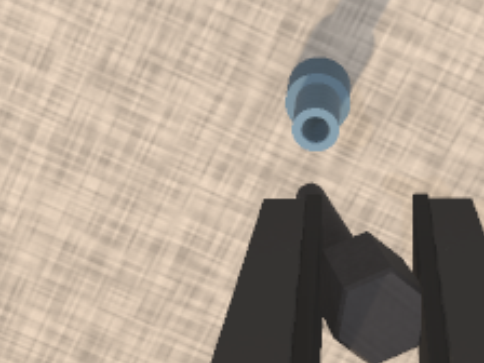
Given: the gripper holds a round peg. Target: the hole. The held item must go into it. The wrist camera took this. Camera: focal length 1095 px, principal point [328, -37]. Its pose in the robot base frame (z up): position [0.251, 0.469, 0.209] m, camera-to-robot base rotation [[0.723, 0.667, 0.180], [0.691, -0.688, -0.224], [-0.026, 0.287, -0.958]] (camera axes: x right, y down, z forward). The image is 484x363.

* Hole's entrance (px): [315, 130]
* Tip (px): [310, 197]
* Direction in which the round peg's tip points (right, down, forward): [-0.21, -0.12, 0.97]
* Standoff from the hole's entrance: 2.59 cm

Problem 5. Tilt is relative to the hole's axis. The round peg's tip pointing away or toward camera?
away

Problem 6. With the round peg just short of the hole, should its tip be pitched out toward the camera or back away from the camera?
Out toward the camera
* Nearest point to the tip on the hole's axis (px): [309, 198]
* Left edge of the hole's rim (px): [301, 128]

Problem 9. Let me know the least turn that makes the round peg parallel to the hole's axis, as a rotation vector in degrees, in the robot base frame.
[16, -3, 0]

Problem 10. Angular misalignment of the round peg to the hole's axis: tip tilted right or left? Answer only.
Left

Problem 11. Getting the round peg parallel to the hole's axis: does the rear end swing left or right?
Left

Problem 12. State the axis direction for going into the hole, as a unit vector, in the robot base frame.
[0.00, 0.00, -1.00]
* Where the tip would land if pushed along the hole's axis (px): [316, 129]
